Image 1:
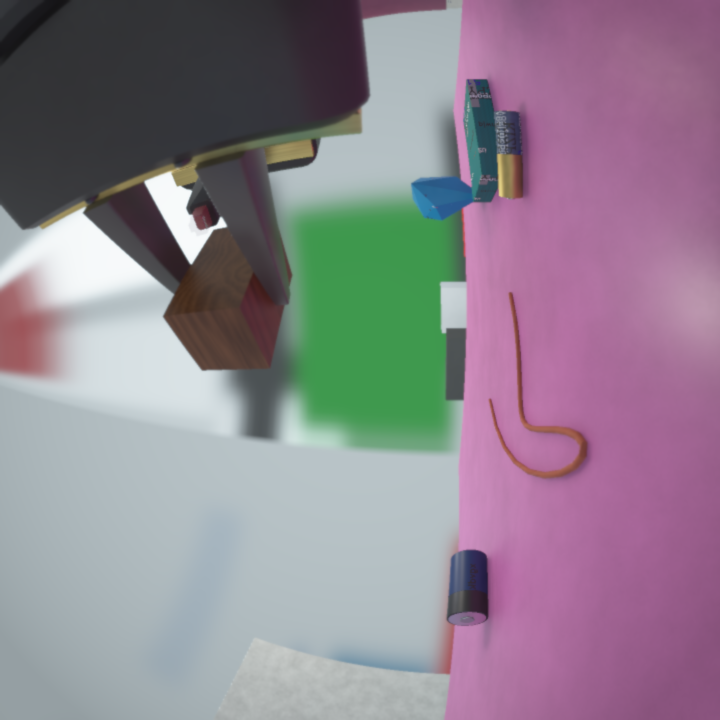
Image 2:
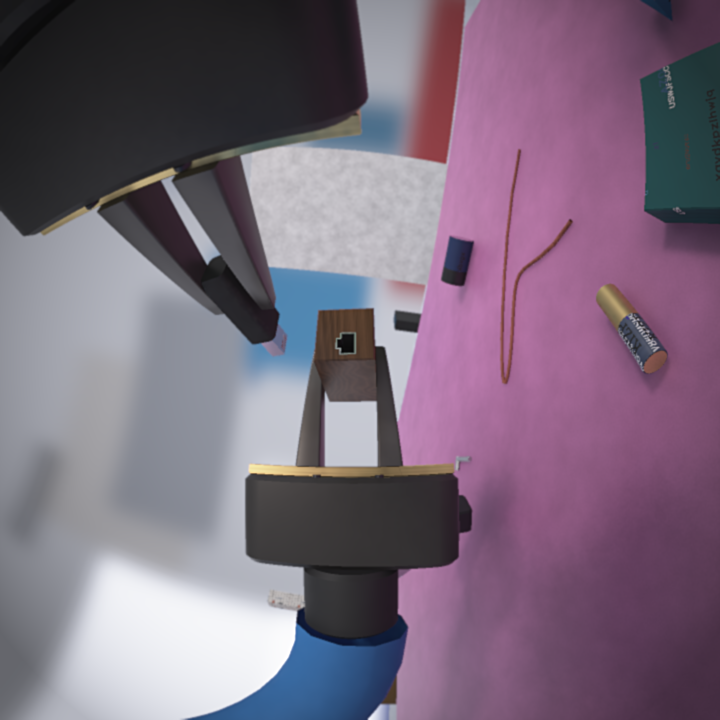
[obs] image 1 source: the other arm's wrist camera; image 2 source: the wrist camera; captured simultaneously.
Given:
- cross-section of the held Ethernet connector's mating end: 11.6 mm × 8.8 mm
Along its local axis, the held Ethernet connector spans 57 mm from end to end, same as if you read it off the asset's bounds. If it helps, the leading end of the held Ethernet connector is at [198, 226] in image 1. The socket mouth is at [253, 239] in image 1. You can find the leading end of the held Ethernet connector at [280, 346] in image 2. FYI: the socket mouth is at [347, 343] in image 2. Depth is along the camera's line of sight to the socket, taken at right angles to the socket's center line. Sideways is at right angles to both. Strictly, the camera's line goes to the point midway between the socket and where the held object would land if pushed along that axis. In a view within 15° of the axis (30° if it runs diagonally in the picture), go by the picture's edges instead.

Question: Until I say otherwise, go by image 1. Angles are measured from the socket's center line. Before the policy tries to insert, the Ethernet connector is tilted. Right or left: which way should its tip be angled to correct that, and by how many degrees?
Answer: Left, 6 degrees
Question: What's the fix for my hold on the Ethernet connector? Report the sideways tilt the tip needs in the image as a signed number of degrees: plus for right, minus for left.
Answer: -6°
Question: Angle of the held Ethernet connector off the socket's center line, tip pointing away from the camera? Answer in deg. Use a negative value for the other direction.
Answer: -12
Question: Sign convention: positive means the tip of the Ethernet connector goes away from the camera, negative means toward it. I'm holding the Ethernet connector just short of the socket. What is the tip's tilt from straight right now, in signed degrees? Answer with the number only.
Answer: -12
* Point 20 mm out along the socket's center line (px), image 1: [263, 219]
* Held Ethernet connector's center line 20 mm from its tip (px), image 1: [205, 212]
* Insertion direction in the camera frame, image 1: [-0.02, 0.80, -0.60]
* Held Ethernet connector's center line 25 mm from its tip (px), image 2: [255, 315]
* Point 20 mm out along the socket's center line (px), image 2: [343, 321]
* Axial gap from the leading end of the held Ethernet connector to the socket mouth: 11.5 mm
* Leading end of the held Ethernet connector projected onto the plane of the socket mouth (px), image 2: [286, 357]
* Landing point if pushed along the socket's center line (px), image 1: [190, 238]
